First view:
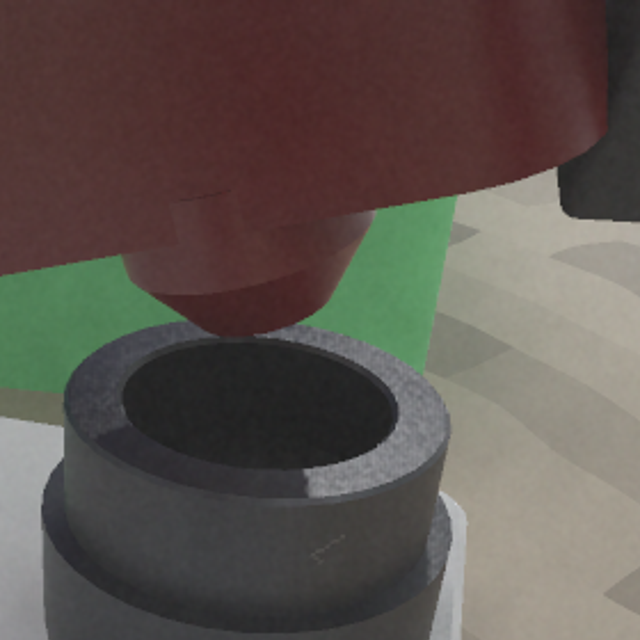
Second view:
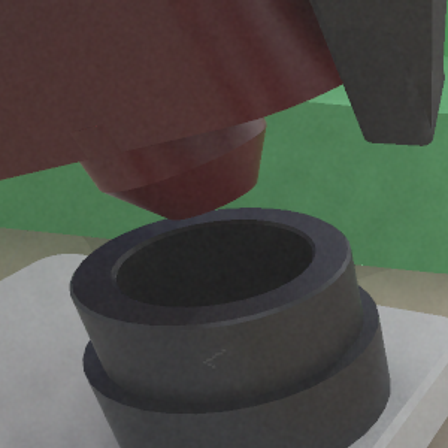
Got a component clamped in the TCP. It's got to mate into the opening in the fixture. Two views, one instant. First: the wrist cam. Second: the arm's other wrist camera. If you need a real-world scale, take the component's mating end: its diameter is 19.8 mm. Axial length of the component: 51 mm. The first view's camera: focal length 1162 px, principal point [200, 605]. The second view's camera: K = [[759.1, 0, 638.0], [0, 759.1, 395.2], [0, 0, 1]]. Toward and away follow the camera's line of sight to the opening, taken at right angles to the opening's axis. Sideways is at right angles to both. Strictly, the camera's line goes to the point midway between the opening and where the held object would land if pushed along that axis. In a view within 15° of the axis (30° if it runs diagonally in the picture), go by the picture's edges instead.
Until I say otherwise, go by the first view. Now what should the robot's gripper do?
Swing the component's upper end 18 degrees to the right, pivoting on its bottom. Move the component 2.9 mm nearer to the camera. Then guide it straight in.
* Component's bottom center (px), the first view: [265, 303]
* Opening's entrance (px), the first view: [257, 396]
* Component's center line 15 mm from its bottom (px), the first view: [219, 113]
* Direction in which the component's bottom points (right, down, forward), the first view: [0.25, 0.77, 0.59]
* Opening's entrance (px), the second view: [217, 259]
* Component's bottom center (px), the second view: [213, 198]
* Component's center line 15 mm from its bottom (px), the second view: [134, 74]
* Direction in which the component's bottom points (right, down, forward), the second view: [0.25, 0.77, 0.59]
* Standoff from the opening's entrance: 6.8 mm
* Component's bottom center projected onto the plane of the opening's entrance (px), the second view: [228, 248]
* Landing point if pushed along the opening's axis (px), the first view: [257, 380]
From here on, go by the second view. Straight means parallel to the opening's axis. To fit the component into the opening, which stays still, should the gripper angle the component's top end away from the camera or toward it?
Angle the top end 9 degrees toward the camera.
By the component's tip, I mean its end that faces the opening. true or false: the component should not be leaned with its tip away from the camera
false
